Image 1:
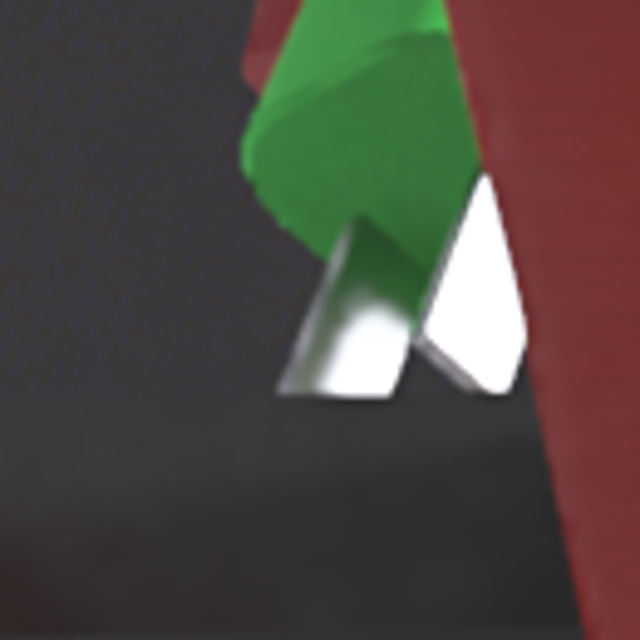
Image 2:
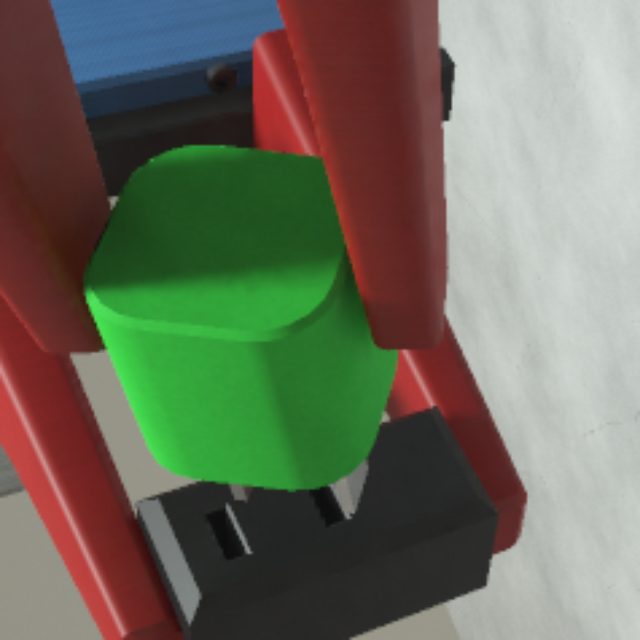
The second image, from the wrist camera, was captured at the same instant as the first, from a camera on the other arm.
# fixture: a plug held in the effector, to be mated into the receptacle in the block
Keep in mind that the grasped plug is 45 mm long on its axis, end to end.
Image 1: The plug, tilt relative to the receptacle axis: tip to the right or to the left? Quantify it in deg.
9° left

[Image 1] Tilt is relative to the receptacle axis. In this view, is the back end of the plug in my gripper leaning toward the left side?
No

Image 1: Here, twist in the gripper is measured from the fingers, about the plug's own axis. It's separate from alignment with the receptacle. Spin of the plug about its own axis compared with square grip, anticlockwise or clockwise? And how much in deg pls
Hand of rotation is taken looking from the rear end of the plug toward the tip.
9° clockwise

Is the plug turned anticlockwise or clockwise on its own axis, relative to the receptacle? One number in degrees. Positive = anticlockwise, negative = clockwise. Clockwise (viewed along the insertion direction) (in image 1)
-37

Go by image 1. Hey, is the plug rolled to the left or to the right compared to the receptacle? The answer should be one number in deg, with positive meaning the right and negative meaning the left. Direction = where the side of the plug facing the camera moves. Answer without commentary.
-37

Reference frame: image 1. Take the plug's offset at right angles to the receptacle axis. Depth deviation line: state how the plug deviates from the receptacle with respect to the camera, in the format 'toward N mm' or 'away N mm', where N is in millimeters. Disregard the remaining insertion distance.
away 4.4 mm

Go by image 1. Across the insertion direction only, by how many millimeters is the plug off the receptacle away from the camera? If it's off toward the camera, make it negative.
+4.4 mm

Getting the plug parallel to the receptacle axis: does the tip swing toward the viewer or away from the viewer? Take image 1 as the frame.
toward

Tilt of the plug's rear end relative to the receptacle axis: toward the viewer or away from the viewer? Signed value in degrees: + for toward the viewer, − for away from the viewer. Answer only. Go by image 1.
5

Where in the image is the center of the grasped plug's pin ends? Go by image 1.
(383, 408)

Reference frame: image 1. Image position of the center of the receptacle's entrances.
(377, 489)

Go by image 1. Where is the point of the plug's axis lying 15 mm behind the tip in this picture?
(445, 240)

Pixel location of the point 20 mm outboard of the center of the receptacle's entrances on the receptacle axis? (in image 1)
(412, 258)

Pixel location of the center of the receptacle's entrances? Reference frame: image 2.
(276, 515)

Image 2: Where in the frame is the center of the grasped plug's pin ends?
(302, 485)

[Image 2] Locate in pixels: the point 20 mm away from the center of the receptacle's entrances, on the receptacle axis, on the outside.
(277, 417)

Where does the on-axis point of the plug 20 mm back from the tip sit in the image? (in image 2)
(273, 385)

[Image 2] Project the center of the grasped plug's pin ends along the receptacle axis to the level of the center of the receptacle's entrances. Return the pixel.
(301, 537)

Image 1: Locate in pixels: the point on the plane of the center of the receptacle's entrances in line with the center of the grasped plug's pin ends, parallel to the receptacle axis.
(362, 539)

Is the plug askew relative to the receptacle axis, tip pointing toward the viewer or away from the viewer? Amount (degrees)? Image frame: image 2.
1° away

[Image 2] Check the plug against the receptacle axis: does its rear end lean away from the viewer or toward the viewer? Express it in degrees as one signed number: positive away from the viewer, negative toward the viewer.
-1

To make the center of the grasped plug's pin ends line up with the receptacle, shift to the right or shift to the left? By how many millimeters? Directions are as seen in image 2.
3.0 mm left

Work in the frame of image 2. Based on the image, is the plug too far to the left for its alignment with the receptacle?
No
